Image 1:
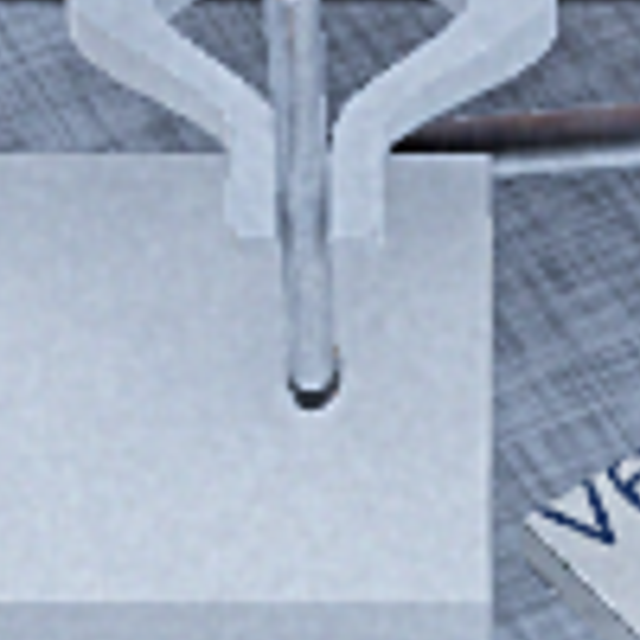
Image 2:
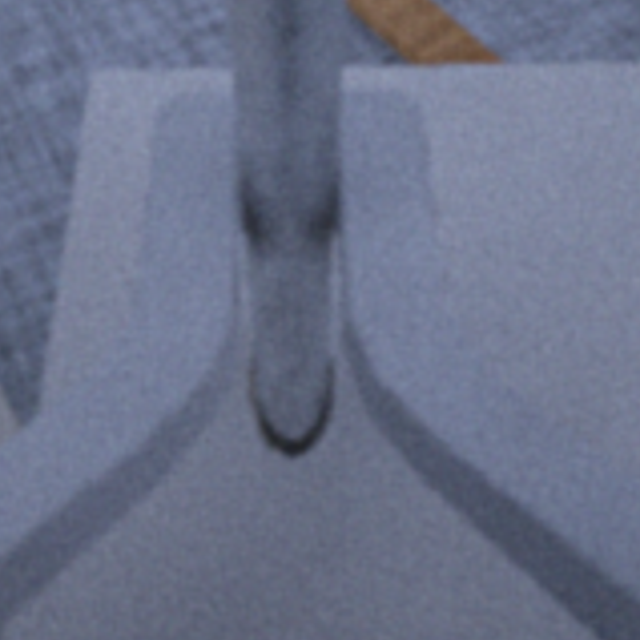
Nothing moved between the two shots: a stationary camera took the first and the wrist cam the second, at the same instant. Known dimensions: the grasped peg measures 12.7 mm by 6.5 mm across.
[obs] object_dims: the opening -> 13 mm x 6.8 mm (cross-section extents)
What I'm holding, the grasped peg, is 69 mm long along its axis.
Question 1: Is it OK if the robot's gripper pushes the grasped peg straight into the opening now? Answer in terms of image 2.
Yes. It's lined up and straight, so push it straight in.
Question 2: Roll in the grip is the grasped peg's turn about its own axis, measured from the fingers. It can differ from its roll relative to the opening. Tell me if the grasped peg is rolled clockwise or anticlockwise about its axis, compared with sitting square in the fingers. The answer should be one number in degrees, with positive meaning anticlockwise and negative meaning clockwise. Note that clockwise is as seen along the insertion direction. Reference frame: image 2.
0
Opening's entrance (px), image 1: (313, 371)
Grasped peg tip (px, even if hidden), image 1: (312, 359)
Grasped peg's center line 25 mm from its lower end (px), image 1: (305, 224)
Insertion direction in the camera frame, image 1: [-0.01, 0.65, 0.76]
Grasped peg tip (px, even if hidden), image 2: (291, 372)
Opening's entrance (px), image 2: (291, 383)
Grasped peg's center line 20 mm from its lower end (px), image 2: (289, 250)
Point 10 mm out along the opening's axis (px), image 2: (291, 330)
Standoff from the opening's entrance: 2.2 mm
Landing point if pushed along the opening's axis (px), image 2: (291, 383)
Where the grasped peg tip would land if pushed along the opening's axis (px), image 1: (313, 371)
